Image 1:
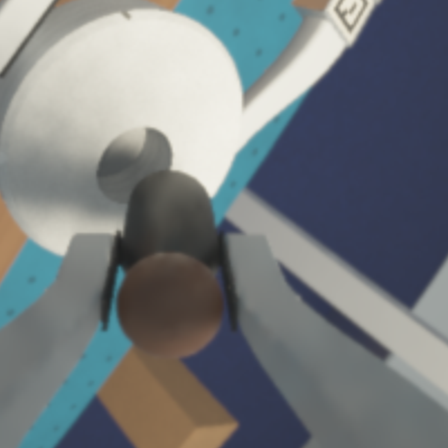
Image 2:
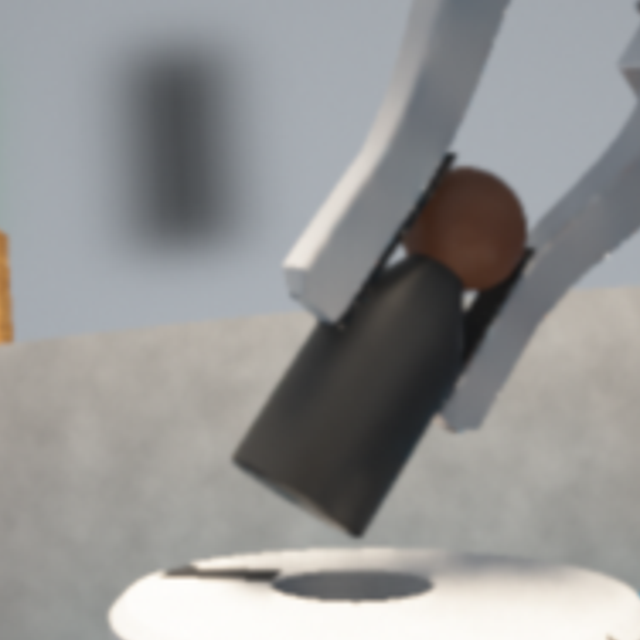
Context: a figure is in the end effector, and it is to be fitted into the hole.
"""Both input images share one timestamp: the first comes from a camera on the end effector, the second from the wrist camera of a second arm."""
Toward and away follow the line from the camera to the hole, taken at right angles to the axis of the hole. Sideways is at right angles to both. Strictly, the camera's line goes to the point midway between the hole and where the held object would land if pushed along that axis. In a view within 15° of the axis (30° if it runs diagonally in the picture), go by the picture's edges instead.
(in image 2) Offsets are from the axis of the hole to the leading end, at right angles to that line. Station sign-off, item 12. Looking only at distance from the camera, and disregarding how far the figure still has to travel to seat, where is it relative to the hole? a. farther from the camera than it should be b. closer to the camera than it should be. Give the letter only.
a

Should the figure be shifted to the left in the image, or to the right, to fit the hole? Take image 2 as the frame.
It should be shifted to the right.

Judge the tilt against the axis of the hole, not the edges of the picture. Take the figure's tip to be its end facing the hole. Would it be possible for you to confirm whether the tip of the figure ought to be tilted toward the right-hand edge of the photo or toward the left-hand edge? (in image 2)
It ought to be tilted toward the right-hand edge.

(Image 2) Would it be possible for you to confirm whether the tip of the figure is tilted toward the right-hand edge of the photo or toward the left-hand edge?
It is tilted toward the left-hand edge.

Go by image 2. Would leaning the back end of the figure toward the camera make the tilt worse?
No

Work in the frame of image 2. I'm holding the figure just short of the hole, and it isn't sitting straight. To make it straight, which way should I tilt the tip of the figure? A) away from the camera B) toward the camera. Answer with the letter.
A

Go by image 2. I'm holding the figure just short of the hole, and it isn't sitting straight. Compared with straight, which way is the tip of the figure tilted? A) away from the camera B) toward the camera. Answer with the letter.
B
